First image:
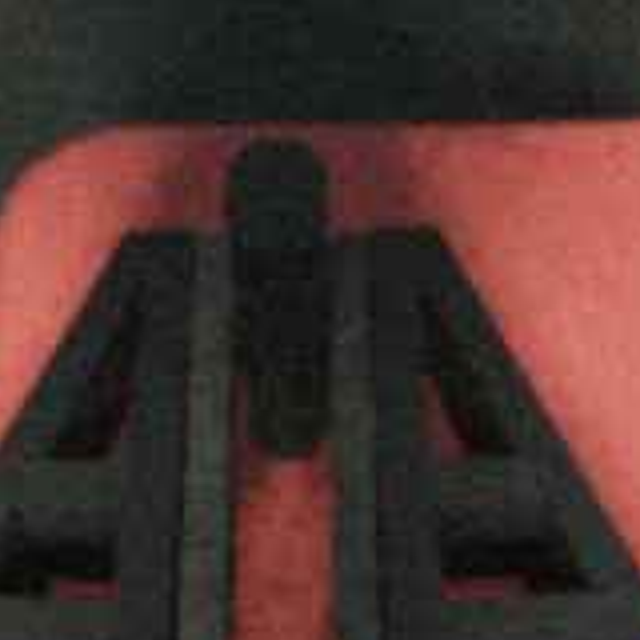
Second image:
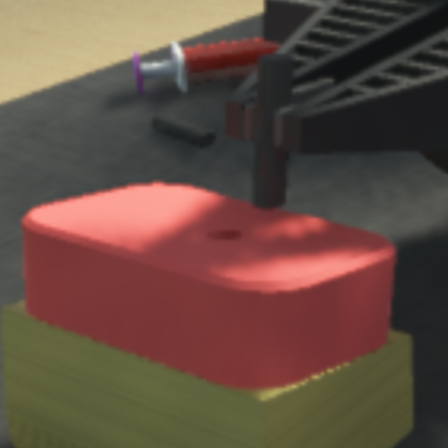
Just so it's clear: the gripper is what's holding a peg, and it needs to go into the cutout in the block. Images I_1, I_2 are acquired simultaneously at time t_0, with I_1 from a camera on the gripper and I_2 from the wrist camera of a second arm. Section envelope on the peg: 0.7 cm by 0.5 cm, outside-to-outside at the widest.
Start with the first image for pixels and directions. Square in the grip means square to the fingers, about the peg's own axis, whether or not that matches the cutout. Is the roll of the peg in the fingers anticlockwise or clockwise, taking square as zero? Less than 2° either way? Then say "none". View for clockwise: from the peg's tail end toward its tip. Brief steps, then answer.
Across its tip, its midline runs from x=251, y=415 to x=328, y=414
Square in the fingers, that would run from x=251, y=415 to x=328, y=414
So it's rolled about 0°
So: none
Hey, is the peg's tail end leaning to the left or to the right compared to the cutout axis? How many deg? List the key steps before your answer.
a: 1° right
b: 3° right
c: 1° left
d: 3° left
Tip at x=289, y=414
20 mm back along its center line: x=280, y=263
If it were straight, that would be at x=295, y=278
The difference has a component of 16.9 px to the left
At about 19.06 px/mm, that's 16.9 / 19.06 = 0.9 mm
Its tail end leans asin(0.9 / 20) = 3° that way, so its tip points to the right
So: d
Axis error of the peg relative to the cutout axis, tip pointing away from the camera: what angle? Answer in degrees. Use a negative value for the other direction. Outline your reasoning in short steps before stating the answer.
If it were straight, the peg would be seen about 21° from end-on
It's seen about 24° from end-on
Its tail end leans 24 - 21 = 3° further from the camera, so its tip points nearer to the camera
So: -3
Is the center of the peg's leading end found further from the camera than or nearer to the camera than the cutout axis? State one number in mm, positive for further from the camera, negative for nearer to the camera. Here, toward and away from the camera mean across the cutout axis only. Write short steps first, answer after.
The first image: tip at x=289, y=414, cutout at x=359, y=365
The second image: tip at x=268, y=205, cutout at x=226, y=234
Let g be the gap along the axis, d the offset away from the first image's camera, and s the offset to the right in the first image
s ≈ -4.3 mm
In the first image it looks -3.9 mm out along the axis: 0.4 g + 0.92 d + 0.05 s = -3.9
In the second image it looks 5.8 mm out along the axis: 0.96 g - 0.18 d + 0.19 s = 5.8
Solving: g = 5.7 mm, d = -6.5 mm
So: -6.5
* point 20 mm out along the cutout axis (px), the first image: x=378, y=230
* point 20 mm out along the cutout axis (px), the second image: x=229, y=126
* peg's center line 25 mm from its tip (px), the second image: x=275, y=68
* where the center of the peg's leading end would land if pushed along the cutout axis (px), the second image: x=267, y=234
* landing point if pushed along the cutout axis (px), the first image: x=288, y=444
